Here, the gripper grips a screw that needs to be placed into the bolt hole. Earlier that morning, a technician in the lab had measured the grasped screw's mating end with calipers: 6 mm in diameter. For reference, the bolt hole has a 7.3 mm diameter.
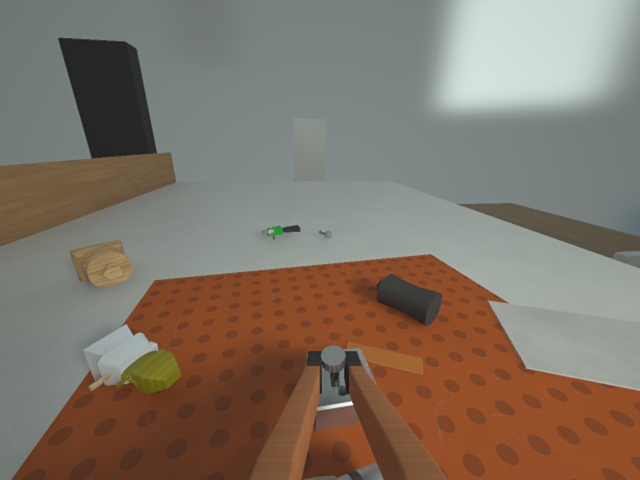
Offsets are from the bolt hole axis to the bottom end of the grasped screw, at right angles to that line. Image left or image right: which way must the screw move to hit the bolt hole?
Image right
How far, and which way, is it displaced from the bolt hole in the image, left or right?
4.3 mm left
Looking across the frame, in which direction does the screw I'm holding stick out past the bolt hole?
To the left.
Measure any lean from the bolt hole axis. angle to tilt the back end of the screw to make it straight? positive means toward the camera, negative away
-5°
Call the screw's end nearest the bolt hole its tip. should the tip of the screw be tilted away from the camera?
no
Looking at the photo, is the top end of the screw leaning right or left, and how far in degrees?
Left, 4°
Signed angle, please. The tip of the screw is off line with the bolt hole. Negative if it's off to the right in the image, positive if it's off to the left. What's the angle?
-4°
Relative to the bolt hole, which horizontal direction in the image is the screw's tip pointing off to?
Right
